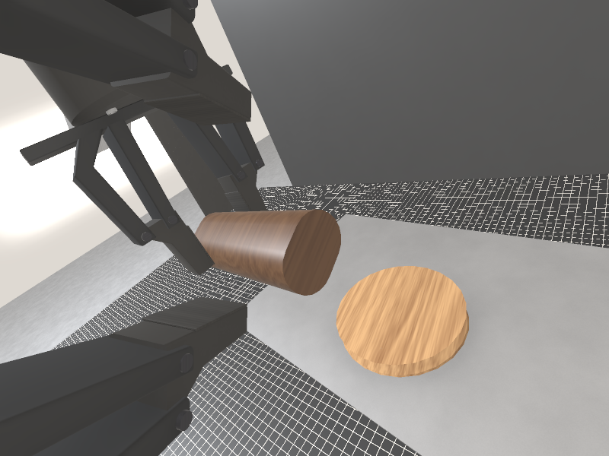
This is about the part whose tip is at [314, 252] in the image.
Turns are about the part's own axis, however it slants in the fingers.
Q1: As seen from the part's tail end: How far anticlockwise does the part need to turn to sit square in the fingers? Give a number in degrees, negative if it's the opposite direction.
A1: 27
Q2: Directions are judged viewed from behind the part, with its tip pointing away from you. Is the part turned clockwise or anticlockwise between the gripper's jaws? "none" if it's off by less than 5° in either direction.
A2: clockwise
